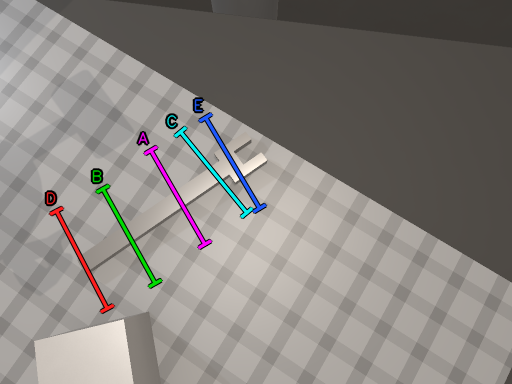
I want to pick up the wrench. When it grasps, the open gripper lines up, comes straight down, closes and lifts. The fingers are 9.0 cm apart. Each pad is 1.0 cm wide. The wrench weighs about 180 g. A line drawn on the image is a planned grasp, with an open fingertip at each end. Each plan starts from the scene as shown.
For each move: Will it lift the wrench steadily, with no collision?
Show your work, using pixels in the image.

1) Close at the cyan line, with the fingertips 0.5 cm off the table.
Open fingertips: (180, 131) and (246, 212)
Way in: clear.
The fingers overlap it by 0.3 cm from their tips.
Width at the pads: 1.3 cm
Once gripped, the pads press on it head-on.
Weight: about 180 g
Center of mass: (180, 199), 3.5 cm horizontally from the middle of where it's gripped
The pads can hold that.
Answer: Yes

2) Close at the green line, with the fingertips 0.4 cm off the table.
Open fingertips: (102, 188) and (155, 283)
Way in: clear.
The fingers overlap it by 0.5 cm from their tips.
Width at the pads: 1.4 cm
Once gripped, the pads press on it head-on.
Weight: about 180 g
Center of mass: (180, 199), 5.0 cm horizontally from the middle of where it's gripped
The pads can hold that.
Answer: Yes
